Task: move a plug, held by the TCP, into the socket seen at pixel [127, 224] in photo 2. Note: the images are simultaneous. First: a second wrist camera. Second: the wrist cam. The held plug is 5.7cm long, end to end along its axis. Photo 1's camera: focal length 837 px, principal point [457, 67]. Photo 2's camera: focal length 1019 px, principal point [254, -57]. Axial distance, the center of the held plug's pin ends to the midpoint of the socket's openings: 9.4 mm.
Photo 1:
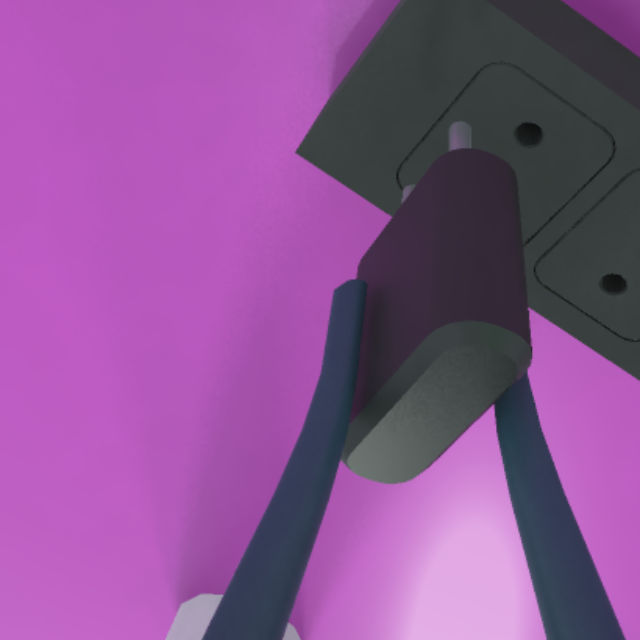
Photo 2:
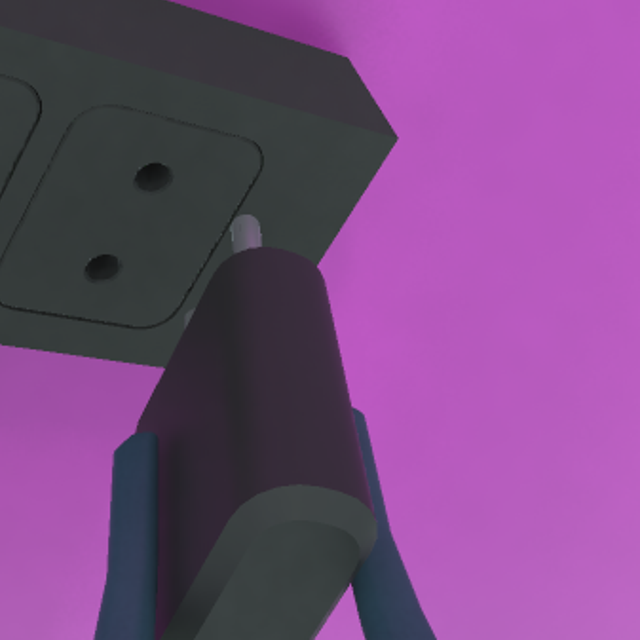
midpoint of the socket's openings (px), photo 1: [501, 164]
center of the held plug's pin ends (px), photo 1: [436, 160]
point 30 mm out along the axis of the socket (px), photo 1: [480, 256]
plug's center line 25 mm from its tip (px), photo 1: [433, 253]
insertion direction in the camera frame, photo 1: [0.17, -0.46, 0.87]
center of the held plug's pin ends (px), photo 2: [220, 271]
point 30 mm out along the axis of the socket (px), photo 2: [164, 379]
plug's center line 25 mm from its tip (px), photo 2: [230, 398]
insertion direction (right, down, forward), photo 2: [-0.27, -0.45, 0.85]
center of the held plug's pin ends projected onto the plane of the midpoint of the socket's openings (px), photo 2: [207, 229]
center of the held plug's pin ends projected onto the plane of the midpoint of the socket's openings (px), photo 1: [444, 135]
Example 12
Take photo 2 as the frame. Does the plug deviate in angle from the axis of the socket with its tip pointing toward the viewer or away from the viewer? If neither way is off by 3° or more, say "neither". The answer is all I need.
away
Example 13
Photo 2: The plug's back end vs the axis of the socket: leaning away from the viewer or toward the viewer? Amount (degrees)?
toward, 7°
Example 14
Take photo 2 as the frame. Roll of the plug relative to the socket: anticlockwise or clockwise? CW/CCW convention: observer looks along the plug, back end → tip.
anticlockwise
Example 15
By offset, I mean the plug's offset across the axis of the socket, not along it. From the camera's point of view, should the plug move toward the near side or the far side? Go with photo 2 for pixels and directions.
Toward the near side.
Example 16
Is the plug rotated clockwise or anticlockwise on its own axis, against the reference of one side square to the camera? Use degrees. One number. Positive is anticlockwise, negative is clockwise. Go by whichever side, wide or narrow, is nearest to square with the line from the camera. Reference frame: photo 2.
-26
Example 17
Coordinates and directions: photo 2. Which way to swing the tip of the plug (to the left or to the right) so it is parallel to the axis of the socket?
left
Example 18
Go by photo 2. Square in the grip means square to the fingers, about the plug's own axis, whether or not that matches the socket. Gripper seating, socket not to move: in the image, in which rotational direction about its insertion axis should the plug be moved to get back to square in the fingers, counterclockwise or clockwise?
Counterclockwise
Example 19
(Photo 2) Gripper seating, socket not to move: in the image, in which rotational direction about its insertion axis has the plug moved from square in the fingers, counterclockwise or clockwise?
Clockwise
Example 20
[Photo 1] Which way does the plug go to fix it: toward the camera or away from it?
Away from the camera, 2.8 mm.
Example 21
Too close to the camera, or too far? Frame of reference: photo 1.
Too close.
